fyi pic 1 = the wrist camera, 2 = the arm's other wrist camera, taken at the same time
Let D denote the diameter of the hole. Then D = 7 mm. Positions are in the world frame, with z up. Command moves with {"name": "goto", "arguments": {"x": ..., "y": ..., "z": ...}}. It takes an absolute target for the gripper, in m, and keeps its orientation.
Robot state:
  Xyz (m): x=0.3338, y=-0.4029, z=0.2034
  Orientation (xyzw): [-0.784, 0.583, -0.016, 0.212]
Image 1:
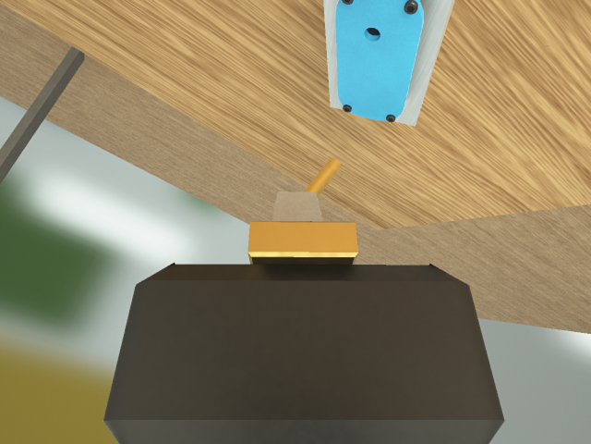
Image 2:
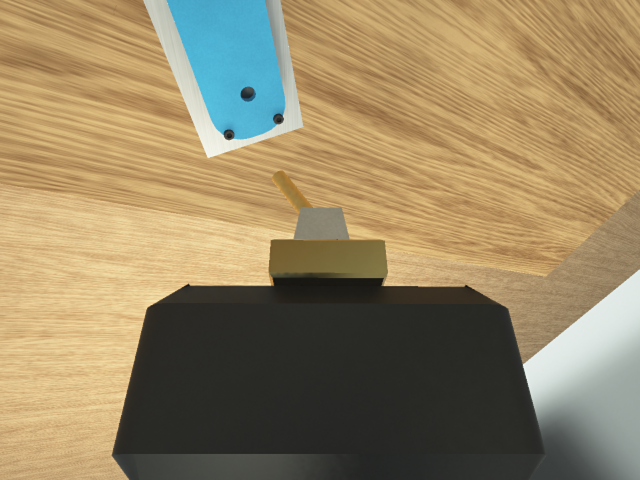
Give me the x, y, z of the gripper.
x=0.3338, y=-0.4029, z=0.2034
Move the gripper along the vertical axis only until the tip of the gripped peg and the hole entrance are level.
{"name": "goto", "arguments": {"x": 0.3338, "y": -0.4029, "z": 0.1398}}
